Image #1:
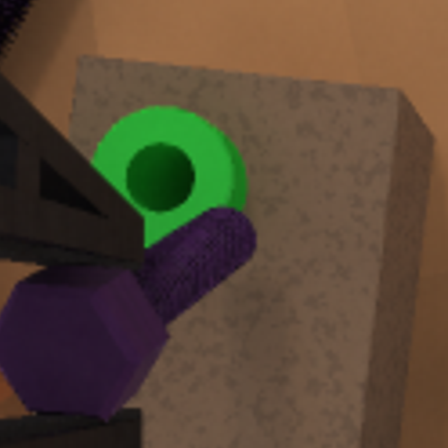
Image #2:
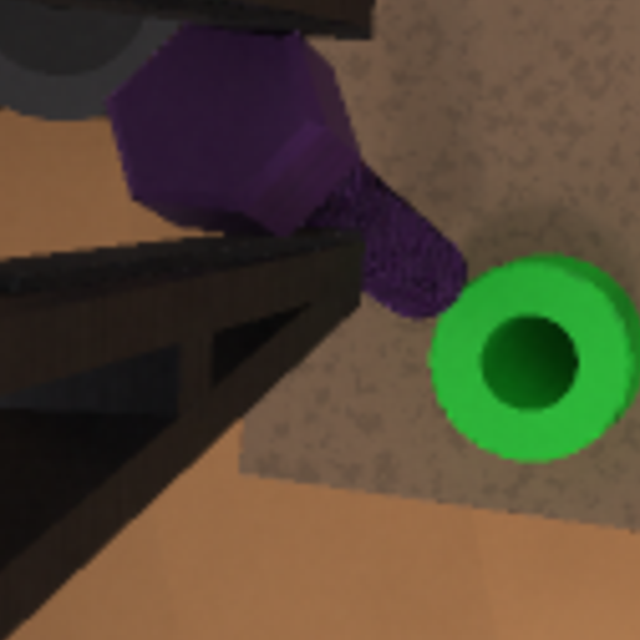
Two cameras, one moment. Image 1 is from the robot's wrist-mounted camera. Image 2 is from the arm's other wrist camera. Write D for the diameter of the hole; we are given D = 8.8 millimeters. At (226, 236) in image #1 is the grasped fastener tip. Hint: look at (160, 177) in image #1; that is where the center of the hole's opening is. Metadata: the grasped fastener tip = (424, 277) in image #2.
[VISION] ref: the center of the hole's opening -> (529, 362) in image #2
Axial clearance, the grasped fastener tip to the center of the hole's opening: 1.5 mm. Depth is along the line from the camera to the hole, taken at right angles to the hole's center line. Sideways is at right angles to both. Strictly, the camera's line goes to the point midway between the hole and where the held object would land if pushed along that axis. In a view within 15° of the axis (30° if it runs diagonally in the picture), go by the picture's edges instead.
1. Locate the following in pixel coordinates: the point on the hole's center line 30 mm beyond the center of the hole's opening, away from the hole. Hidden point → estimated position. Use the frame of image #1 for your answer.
(42, 119)
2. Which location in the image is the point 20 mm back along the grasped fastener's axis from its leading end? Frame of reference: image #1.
(162, 282)
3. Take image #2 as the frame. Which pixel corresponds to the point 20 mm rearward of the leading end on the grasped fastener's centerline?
(342, 213)
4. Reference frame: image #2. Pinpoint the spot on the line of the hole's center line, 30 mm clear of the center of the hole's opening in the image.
(397, 441)
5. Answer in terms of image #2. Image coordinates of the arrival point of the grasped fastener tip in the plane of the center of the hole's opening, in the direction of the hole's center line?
(430, 275)
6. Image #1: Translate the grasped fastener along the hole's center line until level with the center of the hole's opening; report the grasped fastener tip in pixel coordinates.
(230, 238)
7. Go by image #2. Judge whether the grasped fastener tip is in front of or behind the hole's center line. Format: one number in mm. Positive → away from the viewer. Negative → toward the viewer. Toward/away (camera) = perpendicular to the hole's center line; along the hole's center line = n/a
5
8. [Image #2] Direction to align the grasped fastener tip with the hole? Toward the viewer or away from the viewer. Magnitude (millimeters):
5 mm toward
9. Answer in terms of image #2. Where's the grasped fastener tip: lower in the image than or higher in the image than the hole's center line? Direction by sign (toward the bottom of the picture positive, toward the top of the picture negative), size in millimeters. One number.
-11
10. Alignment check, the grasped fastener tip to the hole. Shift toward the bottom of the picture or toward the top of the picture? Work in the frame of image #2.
Down
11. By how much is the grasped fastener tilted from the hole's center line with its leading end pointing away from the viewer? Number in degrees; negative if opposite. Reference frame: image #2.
12
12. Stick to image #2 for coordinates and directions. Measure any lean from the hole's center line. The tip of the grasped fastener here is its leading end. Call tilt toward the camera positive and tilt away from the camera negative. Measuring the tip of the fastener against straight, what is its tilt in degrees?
-12°
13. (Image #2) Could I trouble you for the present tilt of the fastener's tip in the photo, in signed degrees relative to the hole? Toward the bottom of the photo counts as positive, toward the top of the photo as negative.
+19°
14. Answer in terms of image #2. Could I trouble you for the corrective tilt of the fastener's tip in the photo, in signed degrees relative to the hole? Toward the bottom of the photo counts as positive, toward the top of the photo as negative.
-19°
